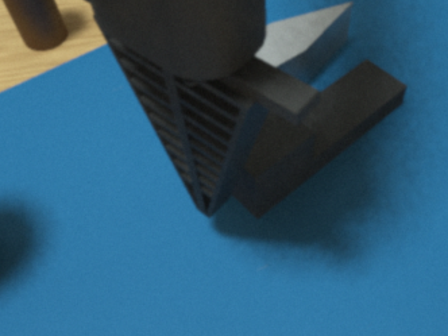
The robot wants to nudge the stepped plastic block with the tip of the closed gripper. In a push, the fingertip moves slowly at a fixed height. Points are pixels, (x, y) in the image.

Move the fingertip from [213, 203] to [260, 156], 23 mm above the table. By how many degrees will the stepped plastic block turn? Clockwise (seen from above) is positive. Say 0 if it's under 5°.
0
